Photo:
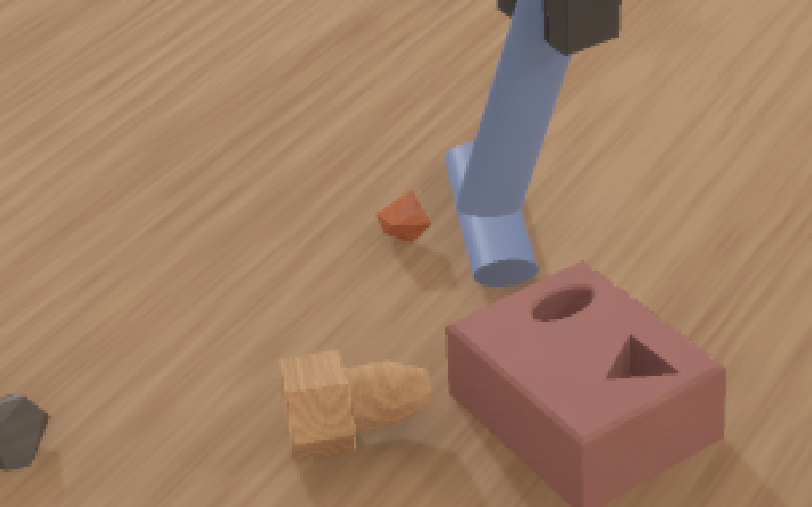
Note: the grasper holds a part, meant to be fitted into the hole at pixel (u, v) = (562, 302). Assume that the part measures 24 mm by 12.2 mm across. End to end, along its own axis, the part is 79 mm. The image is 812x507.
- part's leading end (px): [489, 204]
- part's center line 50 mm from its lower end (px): [534, 62]
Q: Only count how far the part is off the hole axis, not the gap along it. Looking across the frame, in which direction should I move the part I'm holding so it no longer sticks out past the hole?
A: To the right.
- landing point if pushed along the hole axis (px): [495, 372]
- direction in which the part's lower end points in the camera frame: [-0.23, 0.86, 0.46]
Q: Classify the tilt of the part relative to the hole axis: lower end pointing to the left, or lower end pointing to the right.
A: left
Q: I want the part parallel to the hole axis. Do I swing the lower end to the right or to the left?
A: right
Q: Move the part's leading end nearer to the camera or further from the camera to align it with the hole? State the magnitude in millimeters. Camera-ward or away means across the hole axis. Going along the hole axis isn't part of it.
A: further, 35.0 mm
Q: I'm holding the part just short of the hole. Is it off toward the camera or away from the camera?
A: It's off toward the camera.
